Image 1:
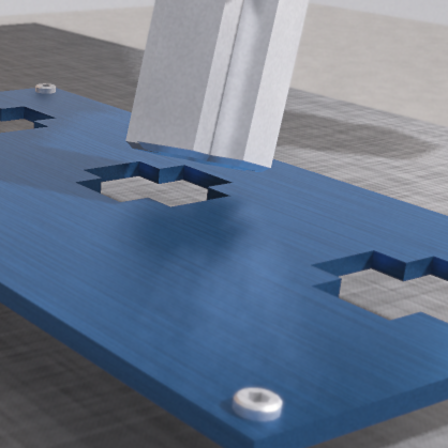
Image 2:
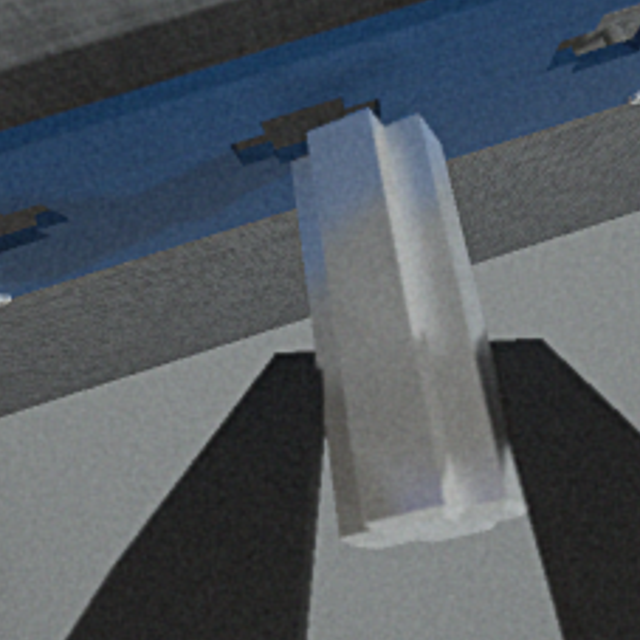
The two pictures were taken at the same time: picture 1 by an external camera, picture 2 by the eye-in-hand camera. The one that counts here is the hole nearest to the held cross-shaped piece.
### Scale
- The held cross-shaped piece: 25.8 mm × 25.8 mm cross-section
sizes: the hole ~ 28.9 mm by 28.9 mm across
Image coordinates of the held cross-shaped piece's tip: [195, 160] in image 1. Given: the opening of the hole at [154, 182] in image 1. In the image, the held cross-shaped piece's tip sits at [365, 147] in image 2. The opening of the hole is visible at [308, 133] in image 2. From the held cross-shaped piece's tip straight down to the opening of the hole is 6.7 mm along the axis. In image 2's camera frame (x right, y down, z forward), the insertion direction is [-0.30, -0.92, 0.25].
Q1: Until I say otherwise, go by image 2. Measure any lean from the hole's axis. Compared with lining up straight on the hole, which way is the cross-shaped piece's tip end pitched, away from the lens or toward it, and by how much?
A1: Away from the lens, 17°
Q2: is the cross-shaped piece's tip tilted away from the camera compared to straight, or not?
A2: yes
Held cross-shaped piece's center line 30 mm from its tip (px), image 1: [229, 6]
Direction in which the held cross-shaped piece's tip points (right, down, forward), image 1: [-0.19, 0.97, 0.13]
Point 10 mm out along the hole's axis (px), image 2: [323, 181]
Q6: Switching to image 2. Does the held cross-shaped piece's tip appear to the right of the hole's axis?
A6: Yes
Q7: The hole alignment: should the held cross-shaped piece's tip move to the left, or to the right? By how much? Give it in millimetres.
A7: Left, 9.5 mm
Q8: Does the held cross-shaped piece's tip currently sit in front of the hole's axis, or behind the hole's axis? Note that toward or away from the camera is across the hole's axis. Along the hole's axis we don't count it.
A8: In front
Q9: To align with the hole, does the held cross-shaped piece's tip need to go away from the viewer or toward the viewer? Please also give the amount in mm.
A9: Away, 1.9 mm
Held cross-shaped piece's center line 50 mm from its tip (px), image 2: [414, 410]
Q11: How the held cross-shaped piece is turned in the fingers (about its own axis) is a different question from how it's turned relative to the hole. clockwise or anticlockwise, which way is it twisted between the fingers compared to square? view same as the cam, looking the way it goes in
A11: anticlockwise
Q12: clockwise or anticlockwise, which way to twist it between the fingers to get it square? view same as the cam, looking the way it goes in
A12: clockwise
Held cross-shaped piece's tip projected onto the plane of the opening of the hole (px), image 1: [192, 192]
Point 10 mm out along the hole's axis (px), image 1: [158, 134]
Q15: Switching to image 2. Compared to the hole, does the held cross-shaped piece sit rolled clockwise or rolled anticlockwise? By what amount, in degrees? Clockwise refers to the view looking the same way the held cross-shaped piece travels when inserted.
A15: Anticlockwise, 18°
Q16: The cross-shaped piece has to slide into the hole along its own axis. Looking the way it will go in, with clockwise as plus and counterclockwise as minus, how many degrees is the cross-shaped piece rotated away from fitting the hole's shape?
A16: -18°
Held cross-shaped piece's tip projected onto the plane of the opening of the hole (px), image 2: [354, 115]
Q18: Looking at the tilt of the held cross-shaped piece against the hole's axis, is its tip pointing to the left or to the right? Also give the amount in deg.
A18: Right, 7°
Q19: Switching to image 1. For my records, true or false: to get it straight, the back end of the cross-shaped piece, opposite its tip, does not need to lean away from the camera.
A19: True
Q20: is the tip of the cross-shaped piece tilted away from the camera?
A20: no
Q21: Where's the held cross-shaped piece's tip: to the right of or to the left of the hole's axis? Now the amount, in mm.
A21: Right, 7.8 mm
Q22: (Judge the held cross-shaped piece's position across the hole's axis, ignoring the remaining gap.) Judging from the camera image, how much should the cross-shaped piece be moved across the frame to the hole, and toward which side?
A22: 7.8 mm toward the left
